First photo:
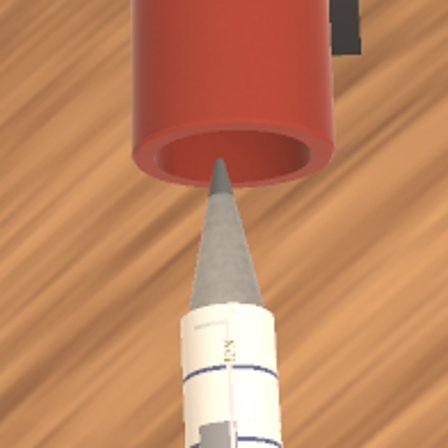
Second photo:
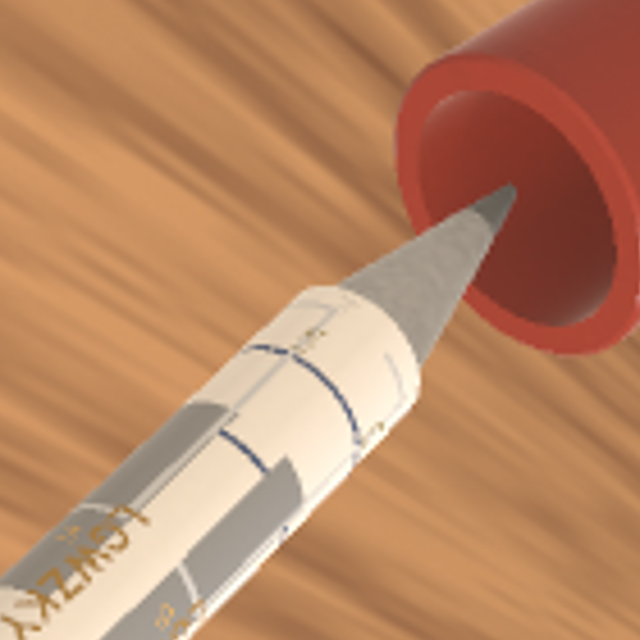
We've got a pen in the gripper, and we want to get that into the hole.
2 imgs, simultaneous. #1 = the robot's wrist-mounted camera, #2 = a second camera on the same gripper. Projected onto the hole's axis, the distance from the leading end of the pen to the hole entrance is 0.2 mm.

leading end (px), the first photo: (219, 161)
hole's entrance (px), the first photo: (233, 157)
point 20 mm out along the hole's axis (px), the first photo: (237, 328)
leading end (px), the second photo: (510, 190)
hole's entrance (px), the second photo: (514, 209)
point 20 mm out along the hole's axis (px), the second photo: (314, 344)
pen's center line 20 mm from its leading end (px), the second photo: (351, 353)
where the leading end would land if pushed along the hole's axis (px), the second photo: (513, 189)
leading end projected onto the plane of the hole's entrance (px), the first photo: (219, 159)

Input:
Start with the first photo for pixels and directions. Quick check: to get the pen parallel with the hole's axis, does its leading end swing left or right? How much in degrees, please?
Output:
1.3 degrees right

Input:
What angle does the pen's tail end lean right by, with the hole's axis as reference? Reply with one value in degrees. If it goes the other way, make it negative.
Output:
1.3

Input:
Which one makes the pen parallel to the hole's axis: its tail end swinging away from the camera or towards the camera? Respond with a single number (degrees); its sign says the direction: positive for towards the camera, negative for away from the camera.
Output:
-9.8

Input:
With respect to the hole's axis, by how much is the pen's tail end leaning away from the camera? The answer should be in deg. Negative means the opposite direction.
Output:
-9.8
